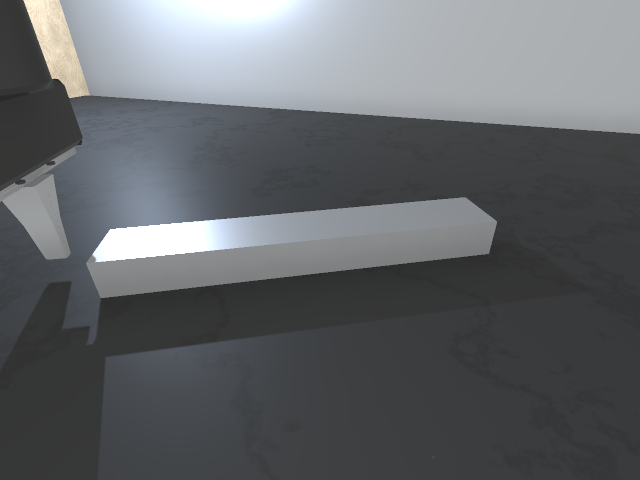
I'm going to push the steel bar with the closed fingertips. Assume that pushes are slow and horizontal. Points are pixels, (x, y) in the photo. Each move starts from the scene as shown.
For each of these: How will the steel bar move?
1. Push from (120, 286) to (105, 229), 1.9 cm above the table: It slides, and turns clockwise by about 20° (seen from above).
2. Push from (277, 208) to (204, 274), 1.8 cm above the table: It slides, and turns counterclockwise by about 25° (seen from above).
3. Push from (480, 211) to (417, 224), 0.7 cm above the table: It slides along with almost no turn.
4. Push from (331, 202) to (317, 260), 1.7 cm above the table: It slides, and turns clockwise by about 20° (seen from above).
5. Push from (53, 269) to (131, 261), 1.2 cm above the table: It slides along with almost no turn.
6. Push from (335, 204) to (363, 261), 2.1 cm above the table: It slides, and turns clockwise by about 30° (seen from above).
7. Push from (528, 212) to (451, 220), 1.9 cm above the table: It slides along with almost no turn.
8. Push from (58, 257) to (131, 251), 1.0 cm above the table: It slides along with almost no turn.
